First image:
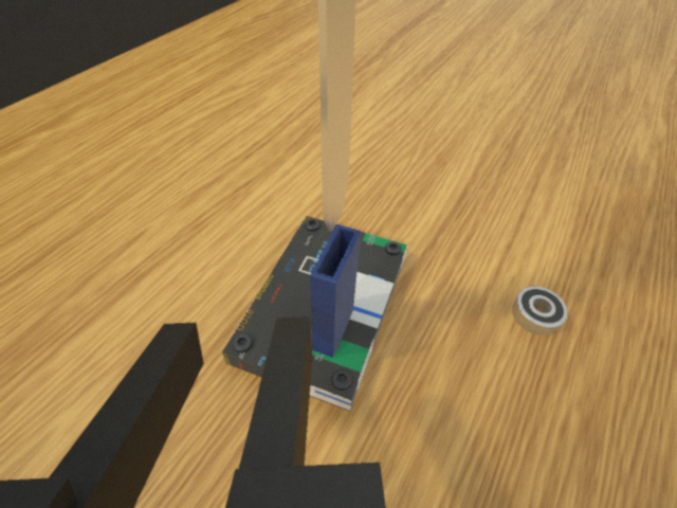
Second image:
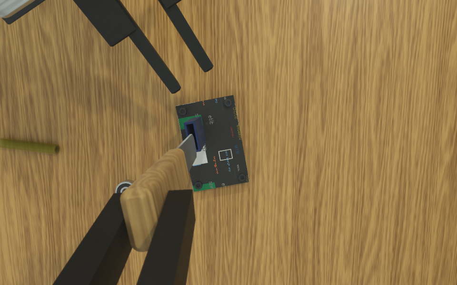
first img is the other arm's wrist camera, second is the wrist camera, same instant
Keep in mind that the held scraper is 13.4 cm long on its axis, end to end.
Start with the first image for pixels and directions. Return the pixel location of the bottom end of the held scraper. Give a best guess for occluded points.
(335, 221)
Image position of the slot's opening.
(336, 251)
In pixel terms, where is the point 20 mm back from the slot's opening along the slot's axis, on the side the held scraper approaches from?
(338, 200)
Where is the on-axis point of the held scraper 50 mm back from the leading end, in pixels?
(338, 40)
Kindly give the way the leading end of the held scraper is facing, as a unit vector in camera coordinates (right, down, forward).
[-0.01, 0.65, 0.76]
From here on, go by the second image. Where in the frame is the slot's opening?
(192, 137)
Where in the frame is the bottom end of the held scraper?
(194, 143)
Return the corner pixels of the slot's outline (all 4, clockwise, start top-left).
(186, 124), (192, 123), (198, 149), (191, 150)
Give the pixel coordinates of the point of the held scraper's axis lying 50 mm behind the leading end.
(184, 158)
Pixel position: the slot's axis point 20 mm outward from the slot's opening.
(188, 141)
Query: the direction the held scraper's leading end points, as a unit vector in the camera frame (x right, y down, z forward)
[0.00, -0.15, 0.99]
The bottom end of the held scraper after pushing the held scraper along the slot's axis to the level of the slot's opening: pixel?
(195, 142)
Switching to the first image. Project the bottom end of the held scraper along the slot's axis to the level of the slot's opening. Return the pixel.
(335, 240)
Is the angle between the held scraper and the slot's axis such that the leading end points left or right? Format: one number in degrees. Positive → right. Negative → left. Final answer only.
1
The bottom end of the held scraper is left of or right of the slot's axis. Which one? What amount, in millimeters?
Left, 0.6 mm
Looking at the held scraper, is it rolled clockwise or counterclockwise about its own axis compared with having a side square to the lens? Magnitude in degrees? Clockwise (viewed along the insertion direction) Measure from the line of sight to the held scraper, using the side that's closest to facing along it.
Clockwise, 21°
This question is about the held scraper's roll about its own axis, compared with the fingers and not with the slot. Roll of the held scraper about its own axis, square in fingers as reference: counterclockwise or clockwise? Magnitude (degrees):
Counterclockwise, 7°
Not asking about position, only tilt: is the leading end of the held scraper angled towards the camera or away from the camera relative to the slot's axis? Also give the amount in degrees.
0°
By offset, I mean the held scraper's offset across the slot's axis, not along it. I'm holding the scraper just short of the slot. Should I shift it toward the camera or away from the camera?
I should shift it toward the camera.
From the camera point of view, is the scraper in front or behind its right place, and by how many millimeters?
Behind, 4.1 mm
